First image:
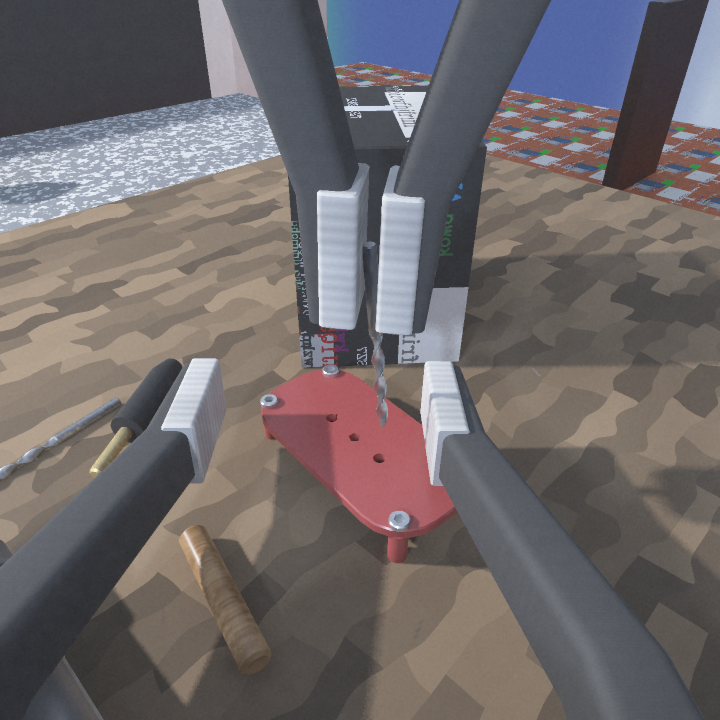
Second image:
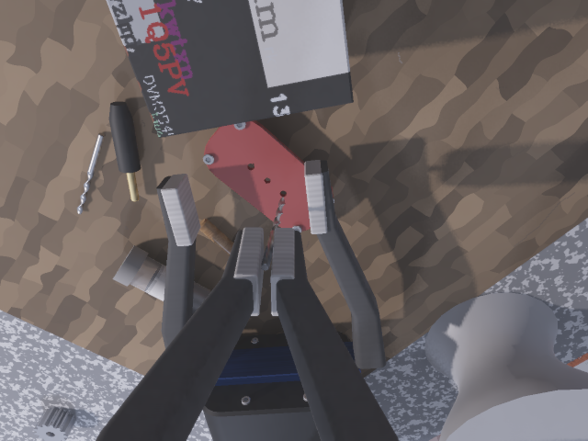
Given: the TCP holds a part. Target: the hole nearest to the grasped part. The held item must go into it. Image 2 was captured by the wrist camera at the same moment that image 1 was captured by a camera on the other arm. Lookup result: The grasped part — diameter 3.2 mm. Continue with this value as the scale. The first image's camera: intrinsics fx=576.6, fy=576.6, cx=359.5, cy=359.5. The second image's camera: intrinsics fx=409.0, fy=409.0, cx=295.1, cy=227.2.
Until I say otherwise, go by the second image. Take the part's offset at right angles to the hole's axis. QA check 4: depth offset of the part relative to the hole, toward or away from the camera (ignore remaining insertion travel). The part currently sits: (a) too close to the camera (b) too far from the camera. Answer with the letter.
a

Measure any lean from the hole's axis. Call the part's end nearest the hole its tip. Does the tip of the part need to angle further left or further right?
Further left

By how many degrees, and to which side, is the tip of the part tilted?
5° to the right

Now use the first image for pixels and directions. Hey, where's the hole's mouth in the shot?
(379, 458)

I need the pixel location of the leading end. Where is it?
(382, 422)

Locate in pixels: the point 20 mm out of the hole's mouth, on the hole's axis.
(381, 401)

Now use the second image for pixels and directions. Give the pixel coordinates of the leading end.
(283, 200)

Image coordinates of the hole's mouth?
(283, 193)

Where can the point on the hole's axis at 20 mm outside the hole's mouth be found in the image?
(281, 214)

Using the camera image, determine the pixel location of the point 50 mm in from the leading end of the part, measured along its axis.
(264, 266)

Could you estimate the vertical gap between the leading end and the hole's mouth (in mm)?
11 mm

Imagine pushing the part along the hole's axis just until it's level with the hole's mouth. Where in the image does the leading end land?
(284, 189)

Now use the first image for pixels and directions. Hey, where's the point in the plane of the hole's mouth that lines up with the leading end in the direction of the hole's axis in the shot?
(381, 451)
